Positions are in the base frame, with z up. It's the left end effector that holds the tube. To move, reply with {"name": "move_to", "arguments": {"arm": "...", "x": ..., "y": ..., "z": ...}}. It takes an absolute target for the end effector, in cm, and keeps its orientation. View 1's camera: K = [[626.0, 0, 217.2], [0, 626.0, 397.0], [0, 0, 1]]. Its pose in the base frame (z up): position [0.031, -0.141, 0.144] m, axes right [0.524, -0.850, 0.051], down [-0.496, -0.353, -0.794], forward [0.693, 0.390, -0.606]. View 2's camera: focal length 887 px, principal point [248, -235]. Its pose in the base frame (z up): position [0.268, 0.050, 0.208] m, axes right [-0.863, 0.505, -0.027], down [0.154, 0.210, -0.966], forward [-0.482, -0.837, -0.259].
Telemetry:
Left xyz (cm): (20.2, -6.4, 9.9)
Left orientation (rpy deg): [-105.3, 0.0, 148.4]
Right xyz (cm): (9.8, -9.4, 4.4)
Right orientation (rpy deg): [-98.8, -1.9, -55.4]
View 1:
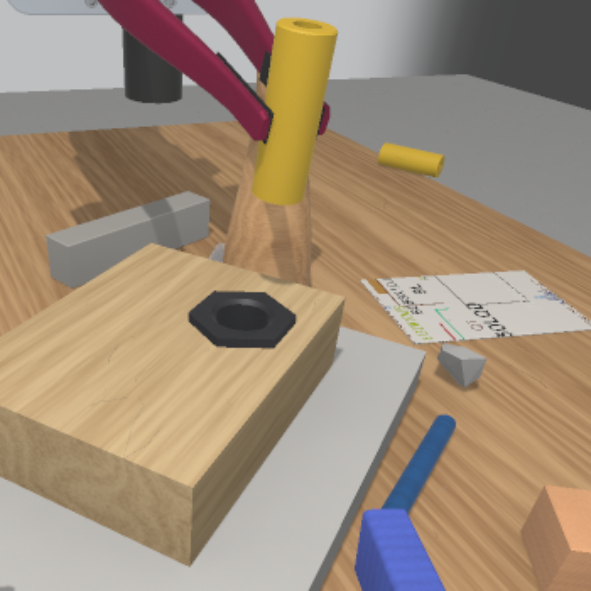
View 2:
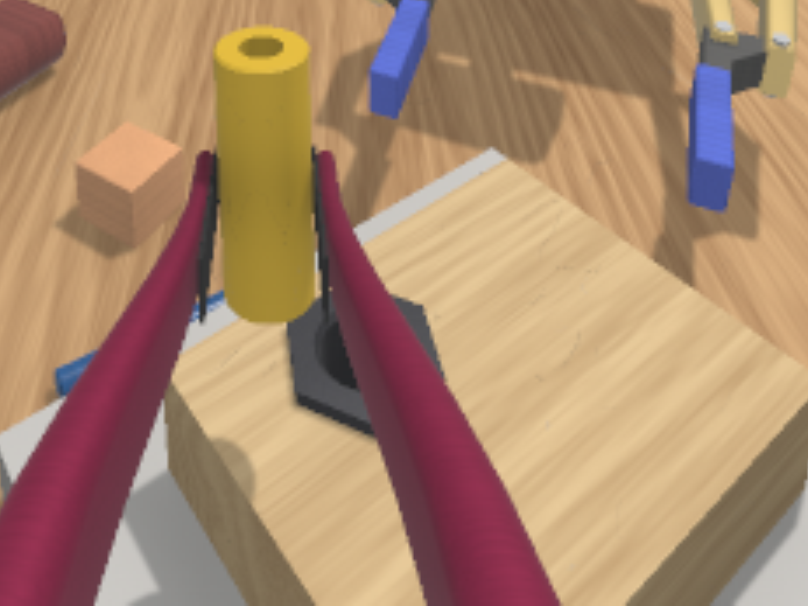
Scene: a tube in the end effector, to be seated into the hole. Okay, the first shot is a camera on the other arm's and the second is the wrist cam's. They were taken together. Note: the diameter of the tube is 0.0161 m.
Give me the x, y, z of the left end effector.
(20.2, -6.4, 9.9)
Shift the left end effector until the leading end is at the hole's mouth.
{"name": "move_to", "arguments": {"arm": "left", "x": 17.8, "y": -6.8, "z": 6.9}}
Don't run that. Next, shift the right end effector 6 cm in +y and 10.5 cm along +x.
{"name": "move_to", "arguments": {"arm": "right", "x": 20.3, "y": -3.4, "z": 4.4}}
